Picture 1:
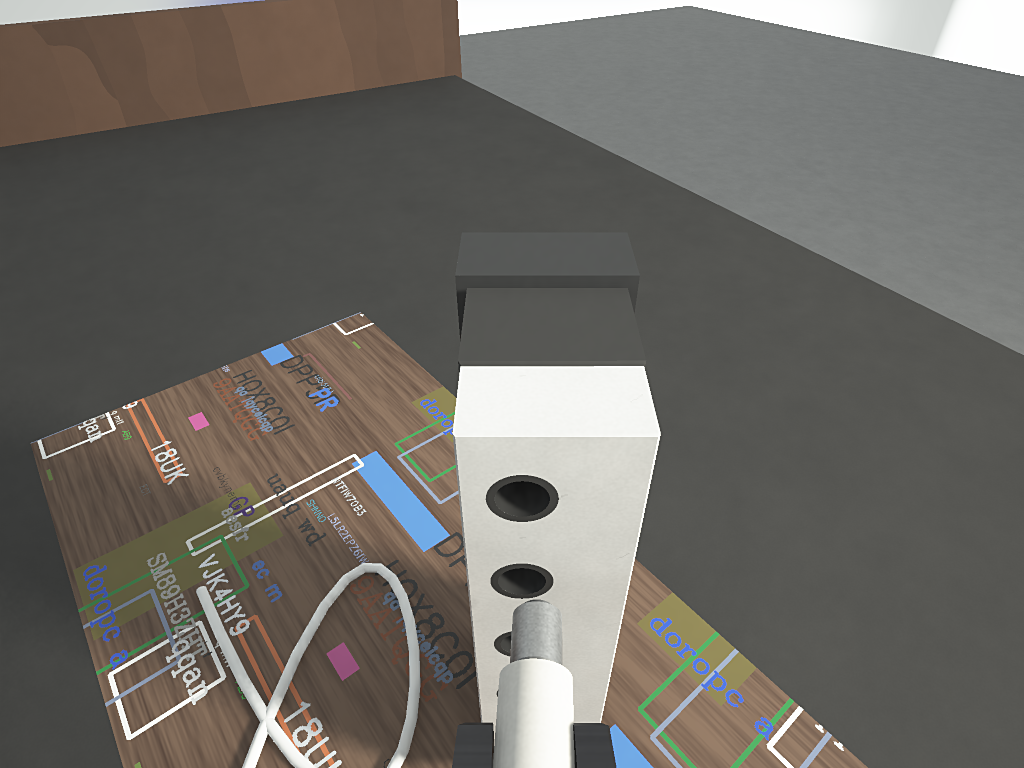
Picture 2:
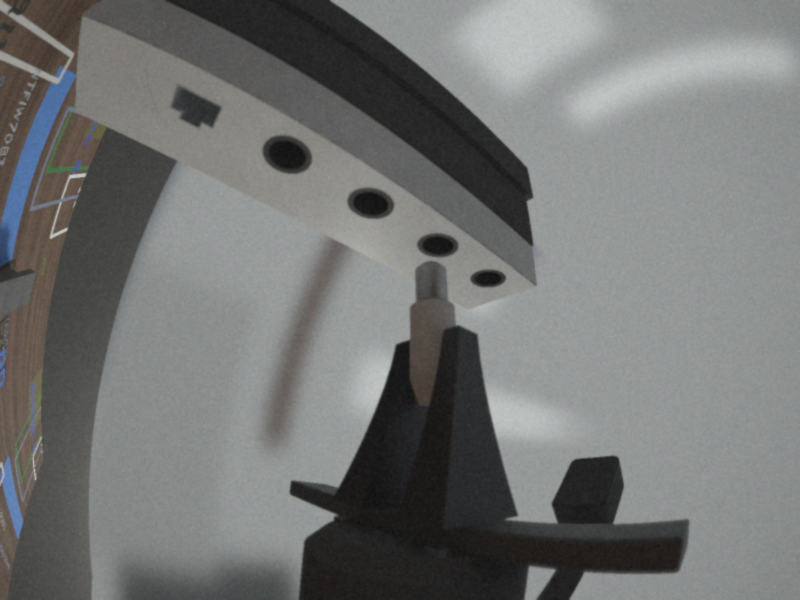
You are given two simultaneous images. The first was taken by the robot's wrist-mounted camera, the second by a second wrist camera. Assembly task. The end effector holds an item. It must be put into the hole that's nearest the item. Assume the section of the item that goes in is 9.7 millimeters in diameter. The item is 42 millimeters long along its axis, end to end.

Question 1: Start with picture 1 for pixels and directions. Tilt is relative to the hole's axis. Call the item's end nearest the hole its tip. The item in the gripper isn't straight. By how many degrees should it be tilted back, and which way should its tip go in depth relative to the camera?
4°, tip toward the camera
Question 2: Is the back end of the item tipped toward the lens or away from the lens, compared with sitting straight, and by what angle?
Toward the lens, 4°
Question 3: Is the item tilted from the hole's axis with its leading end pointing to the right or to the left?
Right
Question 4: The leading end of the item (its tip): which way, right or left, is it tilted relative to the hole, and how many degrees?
Right, 3°
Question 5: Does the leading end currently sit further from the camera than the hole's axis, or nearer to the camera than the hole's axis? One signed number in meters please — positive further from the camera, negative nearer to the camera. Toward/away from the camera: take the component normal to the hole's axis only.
-0.0002
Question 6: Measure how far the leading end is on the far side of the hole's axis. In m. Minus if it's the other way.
-0.0002
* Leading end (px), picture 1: (537, 609)
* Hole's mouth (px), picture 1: (521, 581)
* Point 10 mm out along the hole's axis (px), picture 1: (522, 627)
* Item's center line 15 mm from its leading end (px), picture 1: (535, 684)
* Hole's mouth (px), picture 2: (437, 245)
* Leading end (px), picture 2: (430, 266)
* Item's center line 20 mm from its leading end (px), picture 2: (432, 327)
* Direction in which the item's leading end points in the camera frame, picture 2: [0.01, -0.90, 0.44]
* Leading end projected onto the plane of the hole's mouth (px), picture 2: (431, 249)
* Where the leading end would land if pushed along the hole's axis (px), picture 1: (536, 580)
